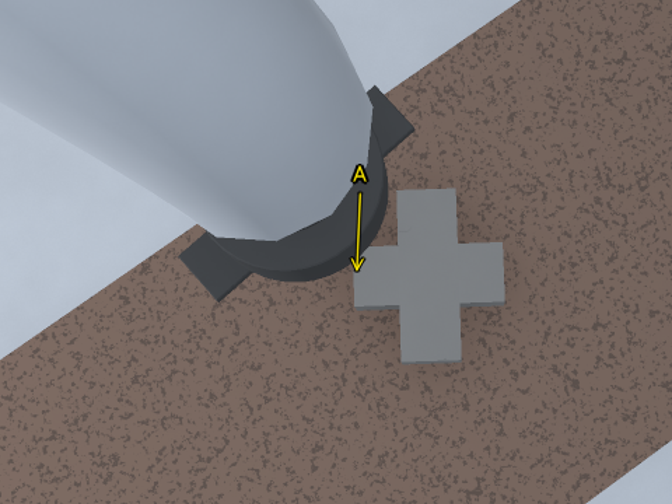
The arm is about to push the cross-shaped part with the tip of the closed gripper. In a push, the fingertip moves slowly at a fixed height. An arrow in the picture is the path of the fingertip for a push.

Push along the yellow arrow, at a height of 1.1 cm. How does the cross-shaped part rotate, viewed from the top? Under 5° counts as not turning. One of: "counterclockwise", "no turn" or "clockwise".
counterclockwise
